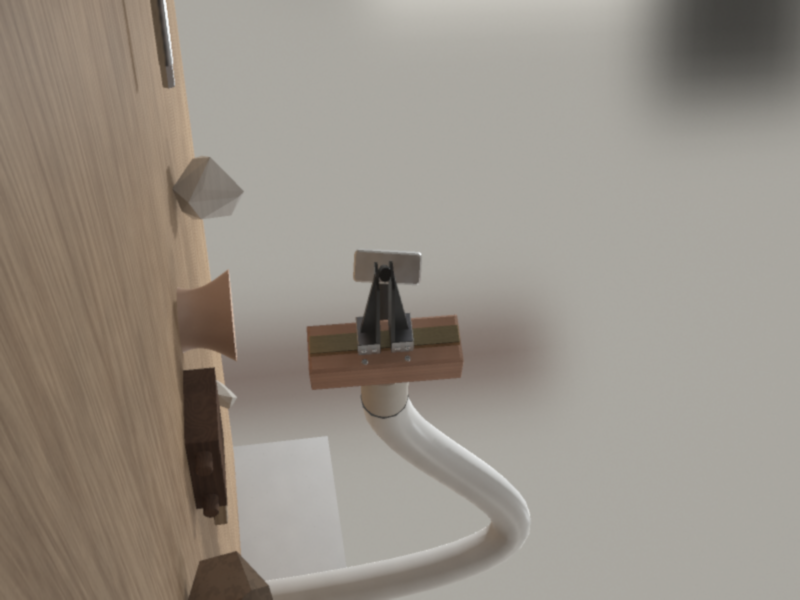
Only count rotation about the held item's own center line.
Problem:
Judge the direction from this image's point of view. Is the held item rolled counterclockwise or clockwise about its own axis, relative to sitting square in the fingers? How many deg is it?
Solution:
17° clockwise
